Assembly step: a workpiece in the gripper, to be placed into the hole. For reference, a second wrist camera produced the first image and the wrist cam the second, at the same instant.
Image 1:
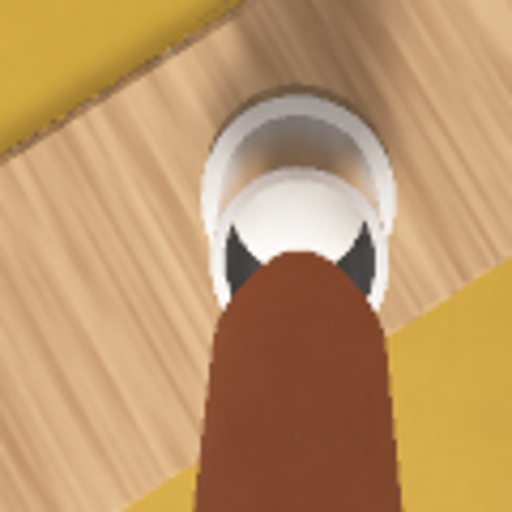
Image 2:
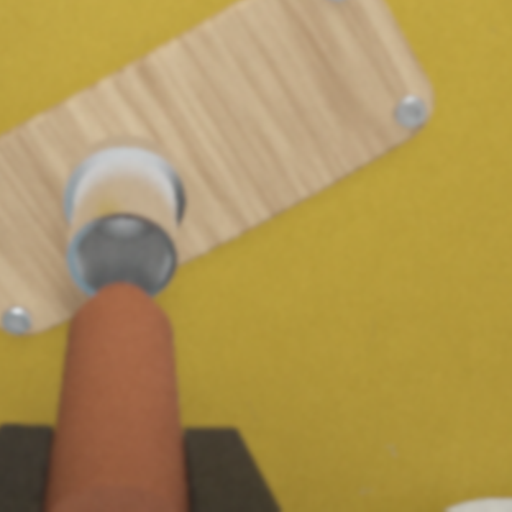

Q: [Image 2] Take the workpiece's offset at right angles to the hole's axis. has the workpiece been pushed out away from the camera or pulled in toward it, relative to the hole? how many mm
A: pushed out away from the camera, 1 mm

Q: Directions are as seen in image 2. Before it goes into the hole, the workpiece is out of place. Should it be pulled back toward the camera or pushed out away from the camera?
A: Pulled back

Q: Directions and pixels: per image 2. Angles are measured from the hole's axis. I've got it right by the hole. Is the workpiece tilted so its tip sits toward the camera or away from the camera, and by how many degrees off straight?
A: Tip away from the camera, 7.2°
